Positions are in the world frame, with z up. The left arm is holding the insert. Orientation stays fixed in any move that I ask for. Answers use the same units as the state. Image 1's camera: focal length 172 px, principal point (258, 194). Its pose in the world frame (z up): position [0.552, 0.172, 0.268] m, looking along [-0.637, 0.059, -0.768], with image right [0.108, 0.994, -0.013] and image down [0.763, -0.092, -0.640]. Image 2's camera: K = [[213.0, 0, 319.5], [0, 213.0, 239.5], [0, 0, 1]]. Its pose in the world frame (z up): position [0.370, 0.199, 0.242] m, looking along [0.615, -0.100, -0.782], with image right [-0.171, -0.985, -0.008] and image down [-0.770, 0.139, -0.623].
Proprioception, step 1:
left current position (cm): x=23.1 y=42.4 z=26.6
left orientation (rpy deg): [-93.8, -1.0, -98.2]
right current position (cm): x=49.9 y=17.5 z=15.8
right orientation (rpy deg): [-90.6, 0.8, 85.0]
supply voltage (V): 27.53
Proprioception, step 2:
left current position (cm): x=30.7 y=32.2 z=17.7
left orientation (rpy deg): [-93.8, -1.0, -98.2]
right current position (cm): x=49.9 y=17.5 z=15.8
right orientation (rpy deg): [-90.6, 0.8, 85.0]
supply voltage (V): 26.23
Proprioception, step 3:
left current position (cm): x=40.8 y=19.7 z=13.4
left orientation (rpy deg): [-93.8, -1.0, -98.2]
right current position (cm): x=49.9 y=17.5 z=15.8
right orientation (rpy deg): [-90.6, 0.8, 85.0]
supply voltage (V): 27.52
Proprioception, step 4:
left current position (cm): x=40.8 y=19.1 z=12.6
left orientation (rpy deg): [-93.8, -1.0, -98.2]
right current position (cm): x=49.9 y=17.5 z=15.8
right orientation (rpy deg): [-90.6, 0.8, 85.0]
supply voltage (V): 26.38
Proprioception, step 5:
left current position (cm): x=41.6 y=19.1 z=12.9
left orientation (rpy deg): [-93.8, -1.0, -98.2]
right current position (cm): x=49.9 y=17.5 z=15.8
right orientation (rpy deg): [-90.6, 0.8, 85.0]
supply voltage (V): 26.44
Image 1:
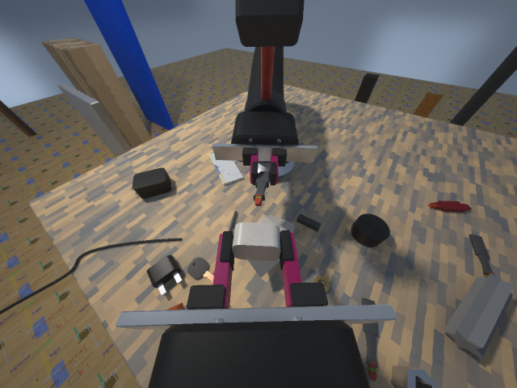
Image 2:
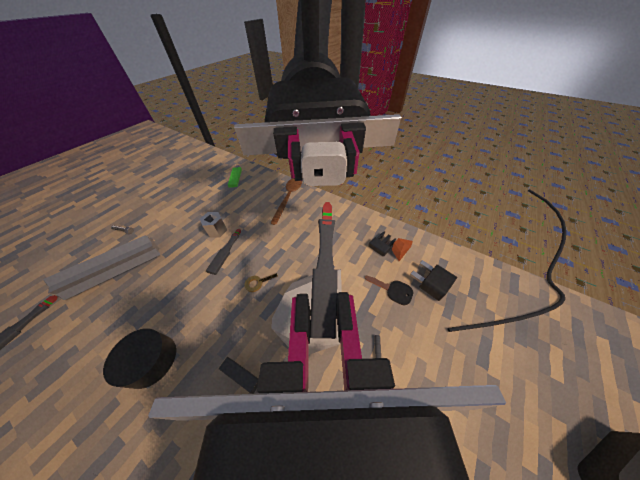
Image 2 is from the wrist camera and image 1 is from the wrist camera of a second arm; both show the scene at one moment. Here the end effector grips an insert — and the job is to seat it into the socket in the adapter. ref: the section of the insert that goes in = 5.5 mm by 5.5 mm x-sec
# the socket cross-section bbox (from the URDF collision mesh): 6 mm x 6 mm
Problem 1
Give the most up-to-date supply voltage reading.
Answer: 26.44 V
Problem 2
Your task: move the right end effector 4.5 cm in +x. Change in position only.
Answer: x=4.5 y=0.0 z=0.0
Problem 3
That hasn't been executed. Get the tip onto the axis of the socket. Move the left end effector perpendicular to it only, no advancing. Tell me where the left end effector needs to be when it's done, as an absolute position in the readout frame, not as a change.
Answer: x=41.7 y=19.6 z=13.2
